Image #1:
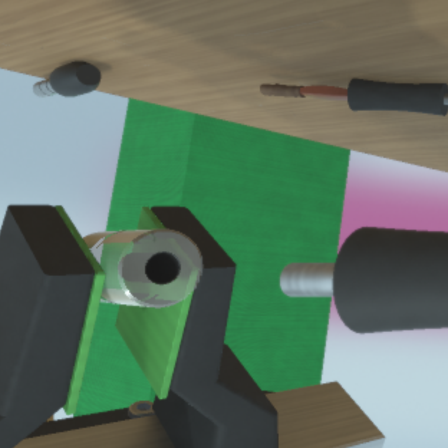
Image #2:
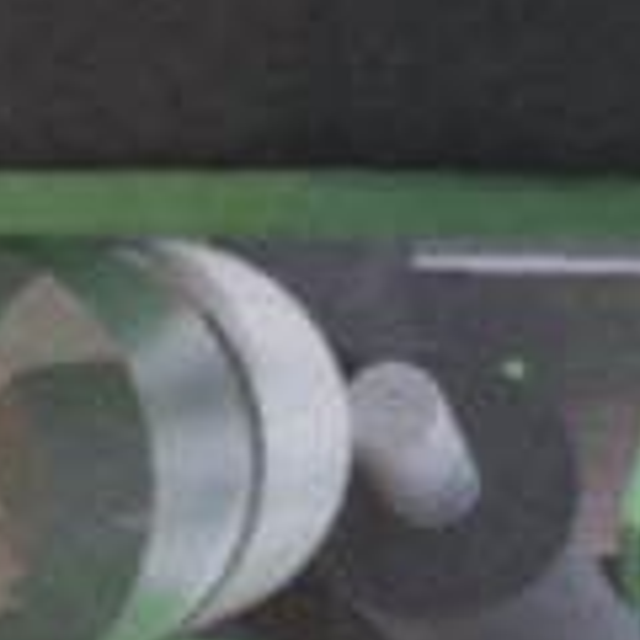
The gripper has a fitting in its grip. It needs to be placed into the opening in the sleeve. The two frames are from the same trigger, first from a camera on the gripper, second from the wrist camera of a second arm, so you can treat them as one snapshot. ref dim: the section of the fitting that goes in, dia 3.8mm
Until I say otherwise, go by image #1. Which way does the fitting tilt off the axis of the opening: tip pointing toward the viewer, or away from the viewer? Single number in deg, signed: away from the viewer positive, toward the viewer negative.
-21

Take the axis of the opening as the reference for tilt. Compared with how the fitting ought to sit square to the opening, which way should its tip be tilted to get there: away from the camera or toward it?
Away from the camera

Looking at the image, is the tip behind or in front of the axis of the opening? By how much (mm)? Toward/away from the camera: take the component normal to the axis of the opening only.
Behind, 1 mm

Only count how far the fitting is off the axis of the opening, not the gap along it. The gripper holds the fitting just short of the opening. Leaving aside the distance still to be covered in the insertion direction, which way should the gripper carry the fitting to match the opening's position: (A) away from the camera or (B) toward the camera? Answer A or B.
B

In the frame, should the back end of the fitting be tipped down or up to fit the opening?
down

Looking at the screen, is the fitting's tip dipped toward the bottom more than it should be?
Yes

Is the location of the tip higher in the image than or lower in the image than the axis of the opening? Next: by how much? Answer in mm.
Lower, 1 mm

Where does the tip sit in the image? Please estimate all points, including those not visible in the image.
x=291, y=279

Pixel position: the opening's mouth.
x=163, y=268

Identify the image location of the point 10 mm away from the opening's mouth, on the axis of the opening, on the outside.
x=195, y=269

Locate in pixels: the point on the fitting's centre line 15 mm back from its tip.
x=404, y=279

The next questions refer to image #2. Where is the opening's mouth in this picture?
x=154, y=430

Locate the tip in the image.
x=389, y=407

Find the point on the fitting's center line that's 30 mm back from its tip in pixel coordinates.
x=493, y=606

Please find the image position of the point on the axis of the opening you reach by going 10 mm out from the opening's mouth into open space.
x=231, y=417

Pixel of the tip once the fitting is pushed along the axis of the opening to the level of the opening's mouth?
x=185, y=449

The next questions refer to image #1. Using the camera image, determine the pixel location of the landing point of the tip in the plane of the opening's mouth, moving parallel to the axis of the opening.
x=166, y=274

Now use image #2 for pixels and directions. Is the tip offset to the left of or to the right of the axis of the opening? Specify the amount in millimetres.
Right, 1 mm

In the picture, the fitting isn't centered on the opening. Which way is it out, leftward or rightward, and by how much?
Rightward, 1 mm
